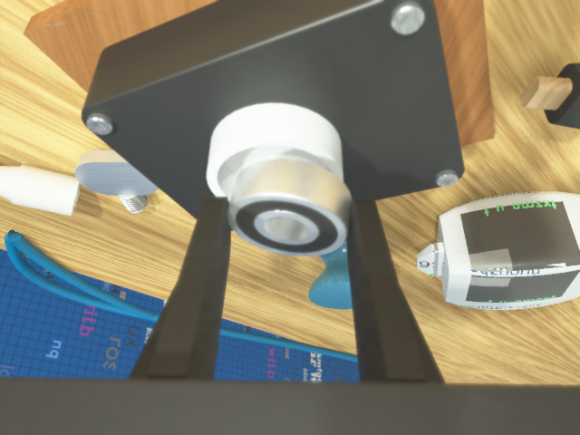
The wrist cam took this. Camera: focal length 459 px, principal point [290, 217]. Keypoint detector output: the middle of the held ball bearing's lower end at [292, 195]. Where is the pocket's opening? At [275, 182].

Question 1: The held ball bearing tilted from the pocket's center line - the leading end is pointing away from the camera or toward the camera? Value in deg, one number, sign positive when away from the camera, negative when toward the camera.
0
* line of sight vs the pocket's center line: 55 degrees
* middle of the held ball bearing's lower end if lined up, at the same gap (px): [274, 199]
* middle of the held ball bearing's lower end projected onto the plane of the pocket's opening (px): [293, 178]
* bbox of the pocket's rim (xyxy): [217, 145, 333, 212]
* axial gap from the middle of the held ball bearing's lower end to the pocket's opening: 5.4 mm
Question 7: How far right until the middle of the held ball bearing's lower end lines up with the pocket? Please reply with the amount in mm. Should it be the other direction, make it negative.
-4.6
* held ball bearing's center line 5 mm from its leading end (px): [289, 212]
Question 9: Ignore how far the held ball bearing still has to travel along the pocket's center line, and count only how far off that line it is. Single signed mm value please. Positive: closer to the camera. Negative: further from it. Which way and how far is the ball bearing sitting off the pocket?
2.1
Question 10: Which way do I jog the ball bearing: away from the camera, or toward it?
away
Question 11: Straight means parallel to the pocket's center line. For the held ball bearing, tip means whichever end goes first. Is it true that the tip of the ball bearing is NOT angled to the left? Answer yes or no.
yes
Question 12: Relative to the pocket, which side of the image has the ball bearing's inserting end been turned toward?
Right
